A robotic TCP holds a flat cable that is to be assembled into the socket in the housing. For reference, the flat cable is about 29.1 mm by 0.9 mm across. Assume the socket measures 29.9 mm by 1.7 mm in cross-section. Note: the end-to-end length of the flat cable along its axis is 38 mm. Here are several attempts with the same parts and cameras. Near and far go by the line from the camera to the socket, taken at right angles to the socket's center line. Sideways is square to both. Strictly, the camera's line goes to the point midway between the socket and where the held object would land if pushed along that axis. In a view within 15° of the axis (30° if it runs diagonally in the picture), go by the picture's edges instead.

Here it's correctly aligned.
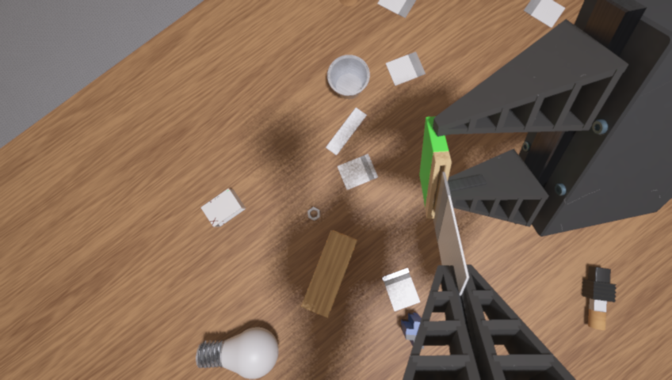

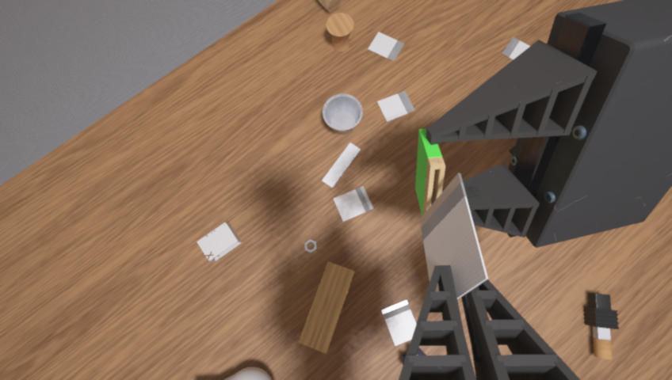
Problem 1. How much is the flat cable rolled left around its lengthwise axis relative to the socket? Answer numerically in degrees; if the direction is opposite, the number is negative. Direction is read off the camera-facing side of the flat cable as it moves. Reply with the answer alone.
-22

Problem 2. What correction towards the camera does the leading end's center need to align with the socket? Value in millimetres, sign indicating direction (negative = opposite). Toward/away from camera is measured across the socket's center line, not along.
-5

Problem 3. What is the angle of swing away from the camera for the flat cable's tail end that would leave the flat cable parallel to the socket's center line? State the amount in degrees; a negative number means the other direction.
-6

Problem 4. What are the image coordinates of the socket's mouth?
(434, 199)
